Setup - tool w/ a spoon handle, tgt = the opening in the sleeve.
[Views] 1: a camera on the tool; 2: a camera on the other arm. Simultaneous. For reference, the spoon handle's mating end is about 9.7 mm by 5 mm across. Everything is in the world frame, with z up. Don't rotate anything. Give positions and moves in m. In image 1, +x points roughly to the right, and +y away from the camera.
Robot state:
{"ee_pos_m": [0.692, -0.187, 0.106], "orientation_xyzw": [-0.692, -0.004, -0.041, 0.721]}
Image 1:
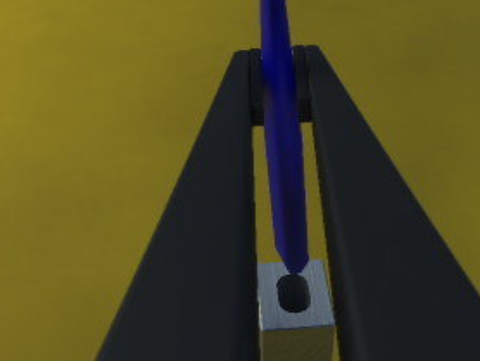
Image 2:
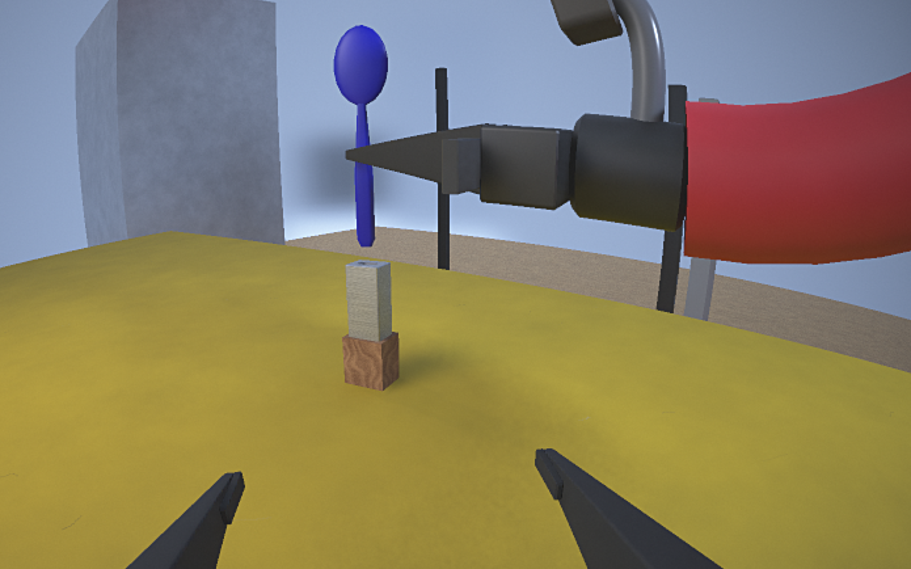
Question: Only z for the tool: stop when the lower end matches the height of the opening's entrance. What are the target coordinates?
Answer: [0.692, -0.187, 0.097]
